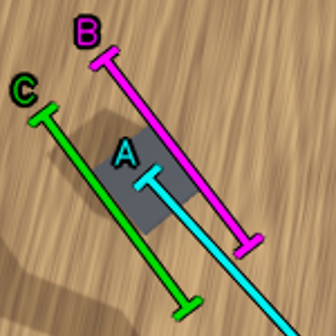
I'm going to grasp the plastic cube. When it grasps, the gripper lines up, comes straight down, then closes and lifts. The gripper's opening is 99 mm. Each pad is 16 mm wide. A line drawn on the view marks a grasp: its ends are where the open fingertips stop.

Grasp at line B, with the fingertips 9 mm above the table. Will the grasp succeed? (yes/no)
yes
